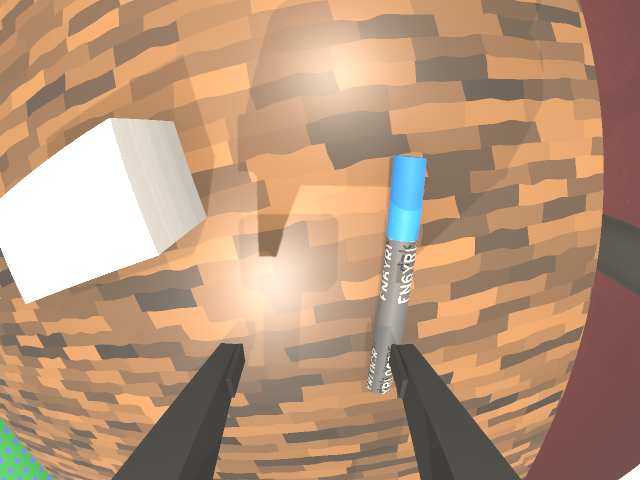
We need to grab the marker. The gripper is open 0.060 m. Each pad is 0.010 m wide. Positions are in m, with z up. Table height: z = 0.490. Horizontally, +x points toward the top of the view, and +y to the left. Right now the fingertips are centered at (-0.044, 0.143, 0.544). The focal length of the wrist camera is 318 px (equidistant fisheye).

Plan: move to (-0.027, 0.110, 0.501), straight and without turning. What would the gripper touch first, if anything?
Nothing

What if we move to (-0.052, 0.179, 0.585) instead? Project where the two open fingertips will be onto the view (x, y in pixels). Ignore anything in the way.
(131, 426) and (296, 449)

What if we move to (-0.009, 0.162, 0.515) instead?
(210, 249) and (341, 250)

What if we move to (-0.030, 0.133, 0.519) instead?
(272, 295) and (402, 295)

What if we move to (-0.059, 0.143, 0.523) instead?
(256, 349) and (378, 349)
